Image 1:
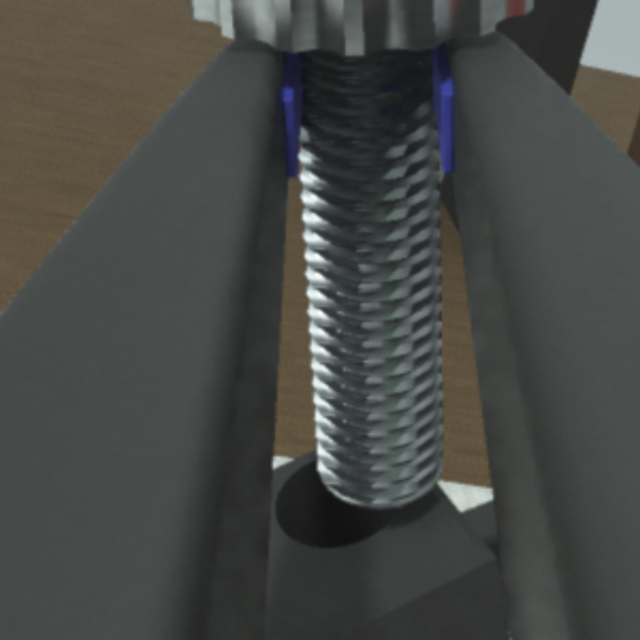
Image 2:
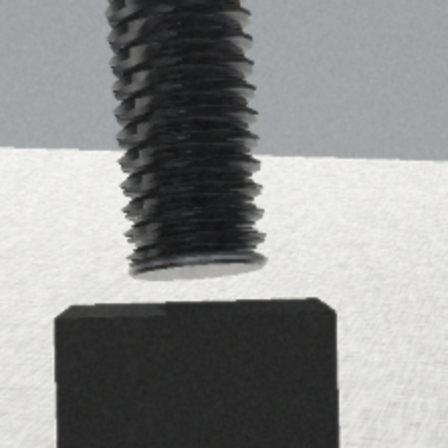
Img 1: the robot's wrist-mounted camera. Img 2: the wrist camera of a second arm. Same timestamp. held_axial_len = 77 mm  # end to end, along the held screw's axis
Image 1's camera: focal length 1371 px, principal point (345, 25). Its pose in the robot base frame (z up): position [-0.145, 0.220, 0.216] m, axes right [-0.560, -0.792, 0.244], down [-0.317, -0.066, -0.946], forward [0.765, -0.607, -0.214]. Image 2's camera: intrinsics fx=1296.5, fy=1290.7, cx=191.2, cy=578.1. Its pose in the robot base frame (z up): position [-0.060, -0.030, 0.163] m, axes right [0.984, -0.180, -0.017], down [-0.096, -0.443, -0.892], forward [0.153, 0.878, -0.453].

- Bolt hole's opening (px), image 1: (338, 498)
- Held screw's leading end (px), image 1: (380, 466)
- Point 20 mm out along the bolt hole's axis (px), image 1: (309, 372)
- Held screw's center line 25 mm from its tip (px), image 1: (374, 299)
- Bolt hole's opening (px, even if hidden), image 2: (221, 319)
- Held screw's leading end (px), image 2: (198, 272)
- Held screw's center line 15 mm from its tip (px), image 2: (187, 132)
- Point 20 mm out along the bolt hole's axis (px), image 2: (216, 144)
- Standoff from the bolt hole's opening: 0.0042 m
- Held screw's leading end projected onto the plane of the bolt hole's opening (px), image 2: (199, 310)
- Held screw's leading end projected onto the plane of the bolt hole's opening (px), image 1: (385, 492)

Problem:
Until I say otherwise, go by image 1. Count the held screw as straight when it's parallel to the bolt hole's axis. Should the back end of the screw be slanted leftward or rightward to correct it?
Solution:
It should be slanted leftward.

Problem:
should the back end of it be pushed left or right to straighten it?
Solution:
left

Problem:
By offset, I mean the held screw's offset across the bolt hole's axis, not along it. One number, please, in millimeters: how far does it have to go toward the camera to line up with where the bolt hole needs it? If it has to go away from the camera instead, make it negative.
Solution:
-0.9 mm

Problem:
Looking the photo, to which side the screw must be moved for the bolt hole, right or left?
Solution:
Left

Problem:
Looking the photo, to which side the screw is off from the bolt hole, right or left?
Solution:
Right
